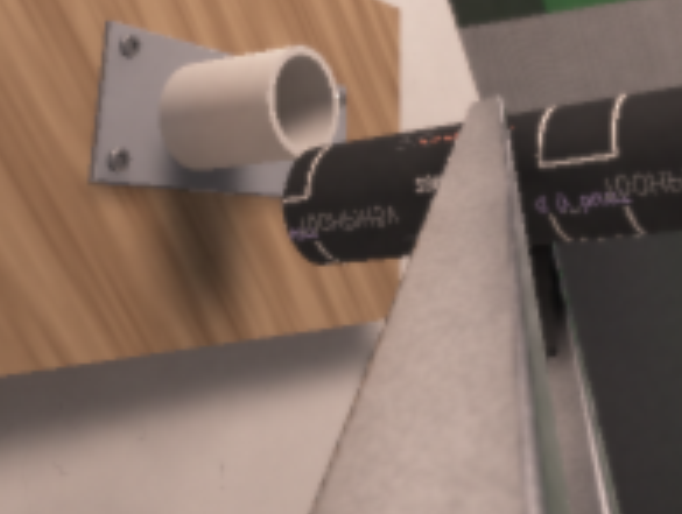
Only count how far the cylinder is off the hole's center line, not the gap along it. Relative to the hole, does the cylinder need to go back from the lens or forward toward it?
Back from the lens, 30.4 mm.
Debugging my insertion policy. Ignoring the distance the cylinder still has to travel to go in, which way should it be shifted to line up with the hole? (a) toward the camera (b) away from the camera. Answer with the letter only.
b
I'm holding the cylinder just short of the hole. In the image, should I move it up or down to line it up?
up
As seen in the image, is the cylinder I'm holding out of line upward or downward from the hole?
downward
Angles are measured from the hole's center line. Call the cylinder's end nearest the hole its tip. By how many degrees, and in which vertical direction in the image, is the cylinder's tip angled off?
2° down
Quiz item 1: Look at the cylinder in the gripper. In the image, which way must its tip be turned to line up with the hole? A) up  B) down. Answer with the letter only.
A
